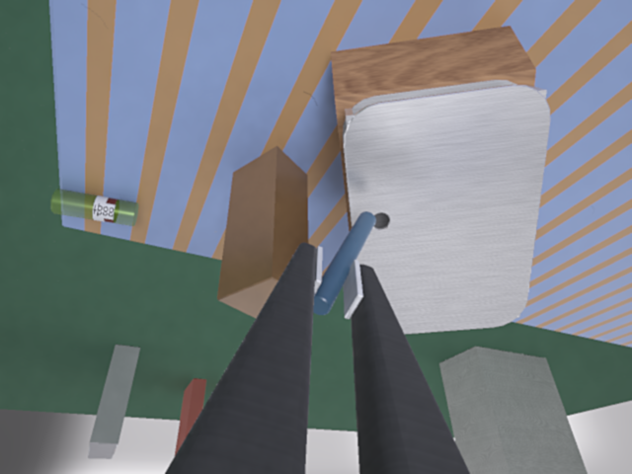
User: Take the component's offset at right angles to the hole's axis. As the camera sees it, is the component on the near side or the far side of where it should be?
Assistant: the near side
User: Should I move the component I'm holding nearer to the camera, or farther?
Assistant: I should move it farther.
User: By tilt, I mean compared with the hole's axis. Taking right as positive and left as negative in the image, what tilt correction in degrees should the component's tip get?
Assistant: -19°
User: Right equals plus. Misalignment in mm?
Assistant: -5.0 mm
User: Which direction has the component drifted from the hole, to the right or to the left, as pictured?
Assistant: It has drifted to the left.
